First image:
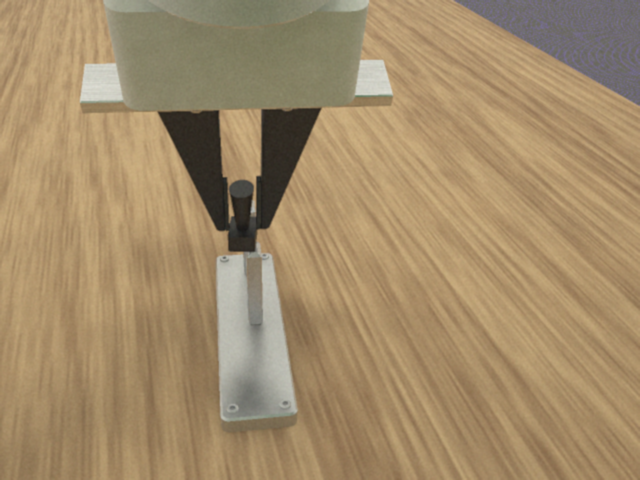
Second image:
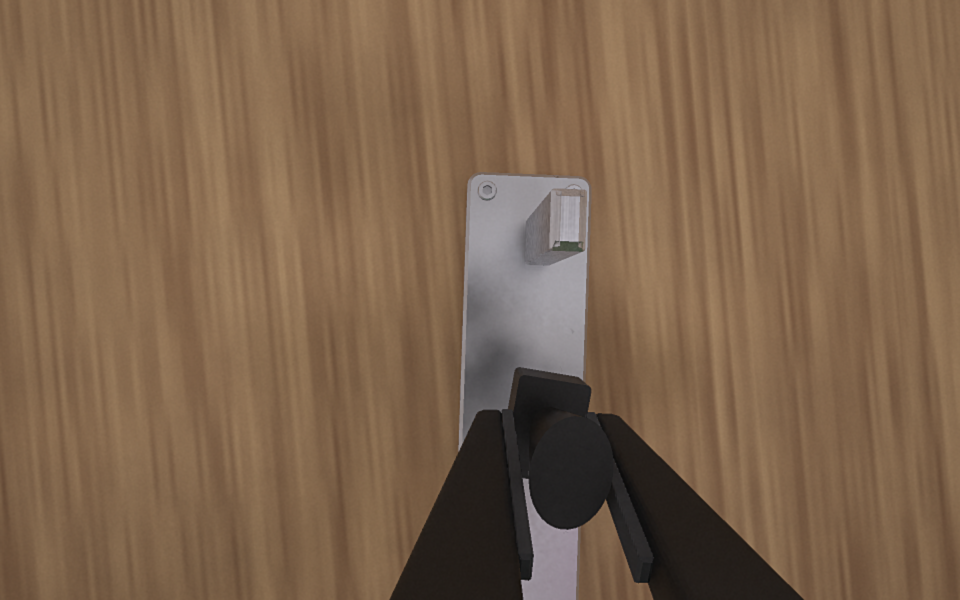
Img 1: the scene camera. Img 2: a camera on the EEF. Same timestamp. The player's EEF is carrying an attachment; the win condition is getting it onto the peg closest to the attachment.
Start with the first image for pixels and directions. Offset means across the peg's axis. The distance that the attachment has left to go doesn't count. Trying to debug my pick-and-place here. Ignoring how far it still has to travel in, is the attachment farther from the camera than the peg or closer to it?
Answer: Farther
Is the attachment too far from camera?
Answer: Yes
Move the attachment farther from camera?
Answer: No
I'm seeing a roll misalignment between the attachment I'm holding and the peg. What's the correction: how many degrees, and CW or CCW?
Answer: 8° CCW
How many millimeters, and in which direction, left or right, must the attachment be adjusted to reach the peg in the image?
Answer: 5.0 mm, right
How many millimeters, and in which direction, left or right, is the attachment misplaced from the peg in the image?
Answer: 5.0 mm, left
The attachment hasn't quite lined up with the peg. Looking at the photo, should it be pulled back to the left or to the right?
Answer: It should be pulled back to the right.
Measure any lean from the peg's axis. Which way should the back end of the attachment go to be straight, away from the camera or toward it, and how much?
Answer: Away from the camera, 3 degrees.
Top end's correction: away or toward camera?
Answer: away
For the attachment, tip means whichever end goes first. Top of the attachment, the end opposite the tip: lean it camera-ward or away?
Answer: Away
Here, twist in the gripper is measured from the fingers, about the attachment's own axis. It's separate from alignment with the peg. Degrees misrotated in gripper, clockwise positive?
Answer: +7°
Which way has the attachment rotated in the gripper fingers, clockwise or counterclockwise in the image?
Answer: Clockwise
